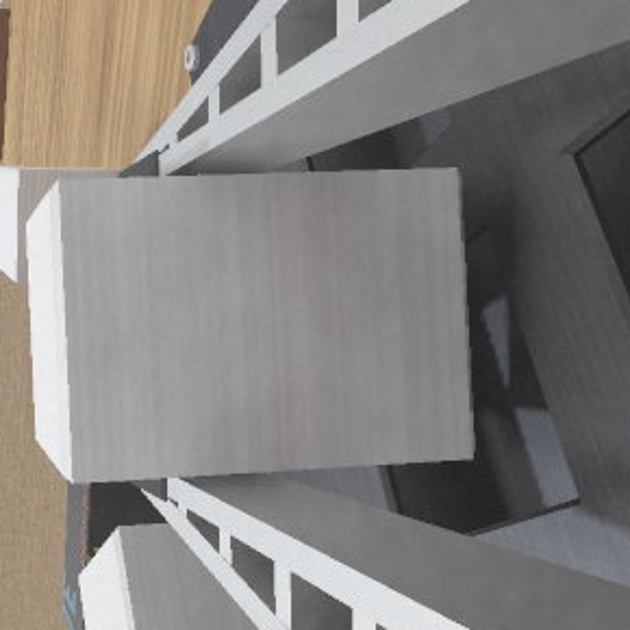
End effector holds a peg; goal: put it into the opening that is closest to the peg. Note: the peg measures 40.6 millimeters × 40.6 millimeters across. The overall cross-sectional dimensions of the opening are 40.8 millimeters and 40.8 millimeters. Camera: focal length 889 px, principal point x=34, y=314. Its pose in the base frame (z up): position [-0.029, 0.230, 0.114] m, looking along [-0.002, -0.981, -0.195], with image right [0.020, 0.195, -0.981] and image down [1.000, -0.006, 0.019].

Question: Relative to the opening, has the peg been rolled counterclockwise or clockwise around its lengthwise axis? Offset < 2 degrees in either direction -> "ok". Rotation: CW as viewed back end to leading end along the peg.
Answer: clockwise
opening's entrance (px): x=438, y=399

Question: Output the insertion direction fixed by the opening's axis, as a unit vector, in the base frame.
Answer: [0.00, 0.00, -1.00]
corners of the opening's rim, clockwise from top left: x=346, y=332, x=479, y=224, x=572, y=498, x=402, y=551
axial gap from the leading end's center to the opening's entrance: 4.5 mm

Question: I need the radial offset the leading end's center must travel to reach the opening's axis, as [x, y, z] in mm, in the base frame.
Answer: [13.6, 3.1, 0.0]

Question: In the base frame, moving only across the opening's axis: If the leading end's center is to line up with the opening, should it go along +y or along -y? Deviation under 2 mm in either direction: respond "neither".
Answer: +y
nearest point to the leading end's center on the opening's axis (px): x=413, y=400

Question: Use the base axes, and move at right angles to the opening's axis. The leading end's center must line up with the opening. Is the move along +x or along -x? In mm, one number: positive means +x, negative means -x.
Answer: 13.6

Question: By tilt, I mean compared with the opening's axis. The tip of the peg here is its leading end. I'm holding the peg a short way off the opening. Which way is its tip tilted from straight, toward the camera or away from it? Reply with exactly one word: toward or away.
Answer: toward
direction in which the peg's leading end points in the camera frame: [0.99, -0.04, 0.09]

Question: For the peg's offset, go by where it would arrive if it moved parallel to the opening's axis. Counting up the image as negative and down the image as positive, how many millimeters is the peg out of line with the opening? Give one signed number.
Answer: -13.8 mm
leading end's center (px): x=400, y=314

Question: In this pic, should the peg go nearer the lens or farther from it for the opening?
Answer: Nearer

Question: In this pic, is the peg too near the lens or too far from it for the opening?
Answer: Too far
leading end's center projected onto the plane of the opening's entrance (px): x=424, y=314
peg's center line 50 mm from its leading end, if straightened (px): x=102, y=321
